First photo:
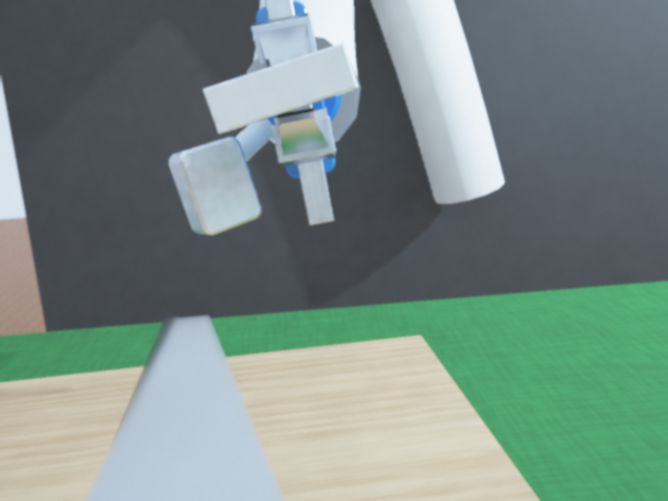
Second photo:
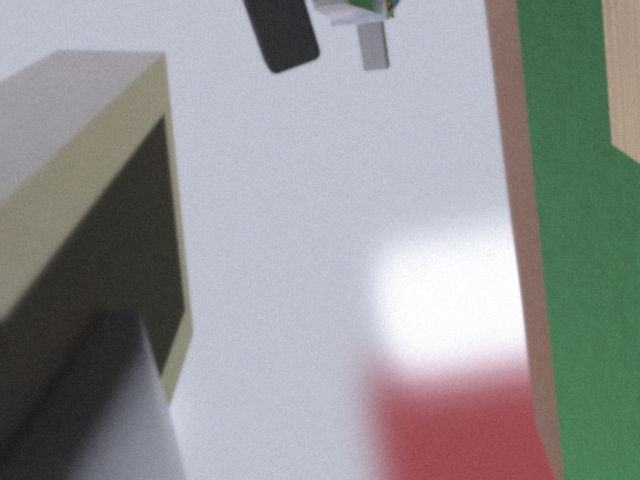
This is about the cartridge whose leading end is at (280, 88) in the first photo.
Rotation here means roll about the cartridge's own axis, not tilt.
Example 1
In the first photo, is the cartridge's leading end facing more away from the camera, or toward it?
toward
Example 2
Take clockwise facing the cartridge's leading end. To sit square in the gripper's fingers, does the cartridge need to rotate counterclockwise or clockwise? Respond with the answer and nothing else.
clockwise
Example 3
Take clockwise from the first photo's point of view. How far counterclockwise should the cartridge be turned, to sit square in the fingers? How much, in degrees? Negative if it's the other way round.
-7
